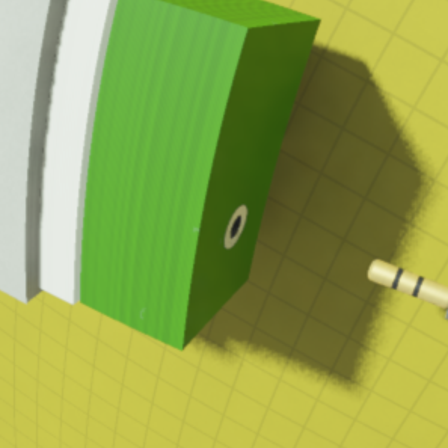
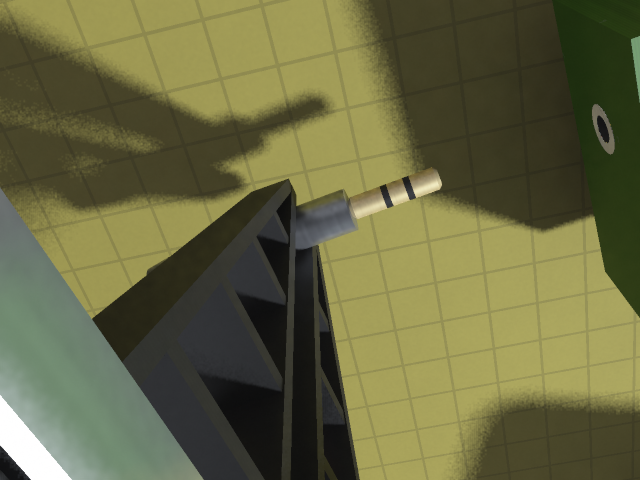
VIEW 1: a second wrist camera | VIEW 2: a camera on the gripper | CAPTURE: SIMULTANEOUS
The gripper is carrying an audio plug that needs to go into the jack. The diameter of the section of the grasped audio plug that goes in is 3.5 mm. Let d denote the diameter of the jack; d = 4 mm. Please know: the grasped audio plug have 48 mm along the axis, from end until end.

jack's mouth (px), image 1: (235, 226)
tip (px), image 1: (370, 268)
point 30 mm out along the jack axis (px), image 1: (407, 296)
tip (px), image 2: (439, 177)
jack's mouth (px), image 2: (603, 129)
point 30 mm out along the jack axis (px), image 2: (394, 201)
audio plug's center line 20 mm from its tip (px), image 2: (313, 222)
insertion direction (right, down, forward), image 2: [0.93, -0.32, -0.16]
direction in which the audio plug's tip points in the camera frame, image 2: [0.93, -0.33, -0.17]
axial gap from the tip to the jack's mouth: 22.8 mm
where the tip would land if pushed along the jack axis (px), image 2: (594, 123)
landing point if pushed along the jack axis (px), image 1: (245, 217)
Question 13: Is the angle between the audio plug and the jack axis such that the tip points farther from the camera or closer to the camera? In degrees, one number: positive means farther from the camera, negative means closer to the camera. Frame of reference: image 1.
0
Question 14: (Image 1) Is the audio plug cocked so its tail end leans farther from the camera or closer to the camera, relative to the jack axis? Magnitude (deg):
0°
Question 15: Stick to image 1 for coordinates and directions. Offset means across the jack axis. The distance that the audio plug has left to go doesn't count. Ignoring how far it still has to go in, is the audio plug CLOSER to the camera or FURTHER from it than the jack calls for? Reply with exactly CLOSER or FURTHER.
FURTHER
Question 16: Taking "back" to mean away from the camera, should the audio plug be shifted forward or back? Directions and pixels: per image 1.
forward
